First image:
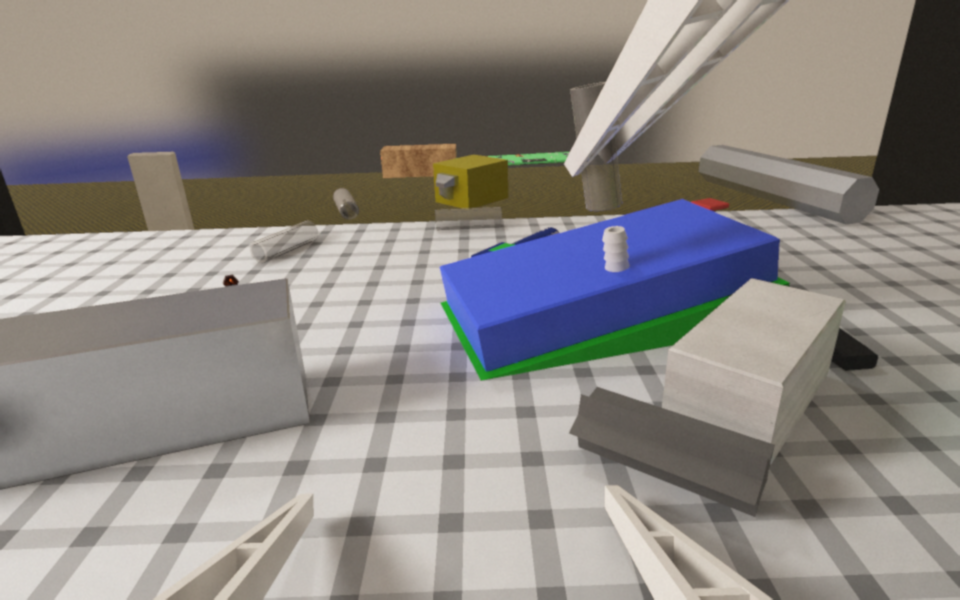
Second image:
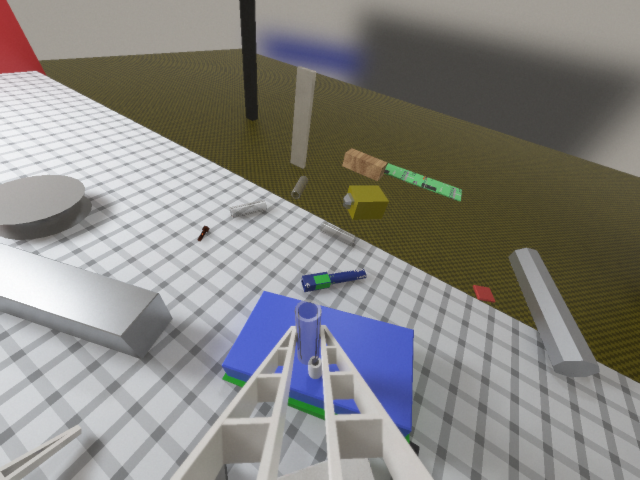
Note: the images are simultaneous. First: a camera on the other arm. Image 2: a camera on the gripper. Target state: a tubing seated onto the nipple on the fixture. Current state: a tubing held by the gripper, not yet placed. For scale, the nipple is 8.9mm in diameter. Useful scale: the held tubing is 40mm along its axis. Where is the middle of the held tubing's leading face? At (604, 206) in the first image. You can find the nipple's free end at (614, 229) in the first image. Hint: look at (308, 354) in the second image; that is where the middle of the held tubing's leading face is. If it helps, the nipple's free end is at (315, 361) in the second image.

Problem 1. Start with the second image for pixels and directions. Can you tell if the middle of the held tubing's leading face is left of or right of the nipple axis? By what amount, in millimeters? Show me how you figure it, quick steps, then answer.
Leading end at (308, 354), nipple at (315, 361)
Gap along the axis ≈ 10.1 mm
Pushed straight on, it lands at (308, 361)
Its miss has a component of 6.4 px left
Scale that way ≈ 1.72 px/mm
Offset = 6.4 / 1.72 = 3.7 mm
Answer: 3.7 mm left
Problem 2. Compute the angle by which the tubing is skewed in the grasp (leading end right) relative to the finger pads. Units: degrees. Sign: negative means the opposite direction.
-1
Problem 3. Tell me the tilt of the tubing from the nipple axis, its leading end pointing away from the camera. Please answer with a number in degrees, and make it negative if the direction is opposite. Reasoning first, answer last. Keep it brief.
If it were straight, the tubing would be seen about 23° from end-on
It's seen about 28° from end-on
Its back end leans 28 - 23 = 5° away from the camera, so its leading end points towards the camera
Answer: -5
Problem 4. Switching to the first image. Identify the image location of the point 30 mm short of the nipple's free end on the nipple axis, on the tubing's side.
(607, 145)
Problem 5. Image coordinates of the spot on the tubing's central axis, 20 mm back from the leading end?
(597, 148)
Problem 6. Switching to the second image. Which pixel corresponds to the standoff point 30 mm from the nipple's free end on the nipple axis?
(314, 337)
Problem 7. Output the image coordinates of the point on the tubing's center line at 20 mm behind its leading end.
(308, 334)
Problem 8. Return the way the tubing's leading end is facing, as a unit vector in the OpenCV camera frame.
[-0.03, 0.79, 0.61]
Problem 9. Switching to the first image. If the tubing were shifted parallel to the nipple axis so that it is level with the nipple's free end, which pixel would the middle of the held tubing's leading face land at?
(606, 233)
